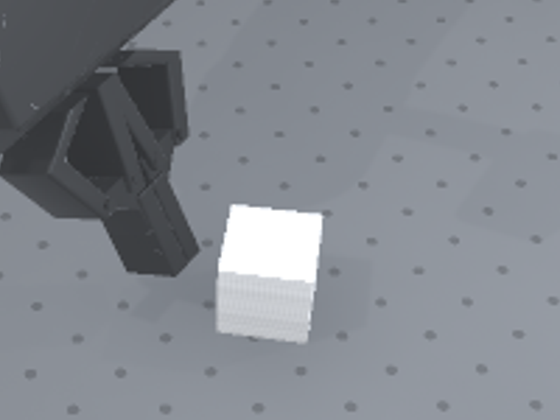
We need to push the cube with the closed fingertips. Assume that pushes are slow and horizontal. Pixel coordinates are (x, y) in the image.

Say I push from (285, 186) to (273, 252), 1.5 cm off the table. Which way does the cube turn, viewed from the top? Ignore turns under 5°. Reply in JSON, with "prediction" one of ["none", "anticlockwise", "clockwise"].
{"prediction": "none"}
